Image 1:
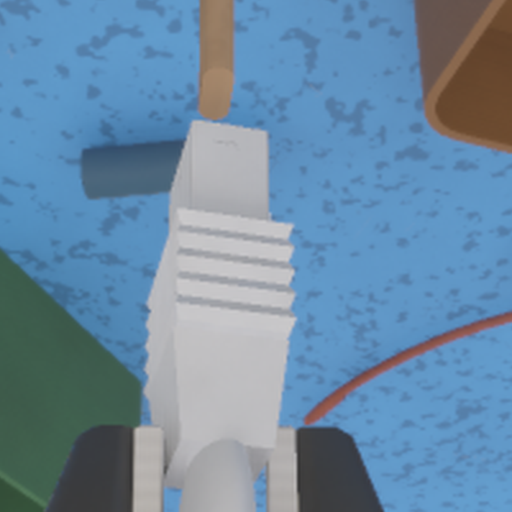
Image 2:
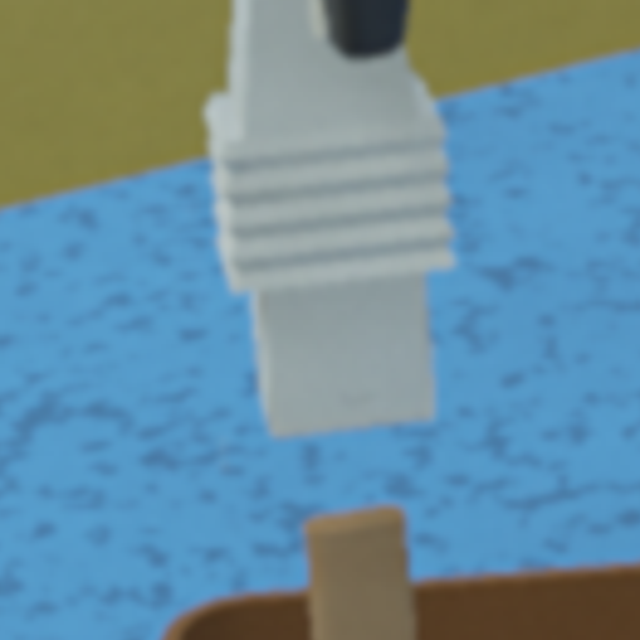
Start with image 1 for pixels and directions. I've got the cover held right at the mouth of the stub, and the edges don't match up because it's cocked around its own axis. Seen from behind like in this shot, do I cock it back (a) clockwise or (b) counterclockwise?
b

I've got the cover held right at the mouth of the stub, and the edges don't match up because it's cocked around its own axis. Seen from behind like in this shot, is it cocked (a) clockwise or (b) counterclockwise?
a
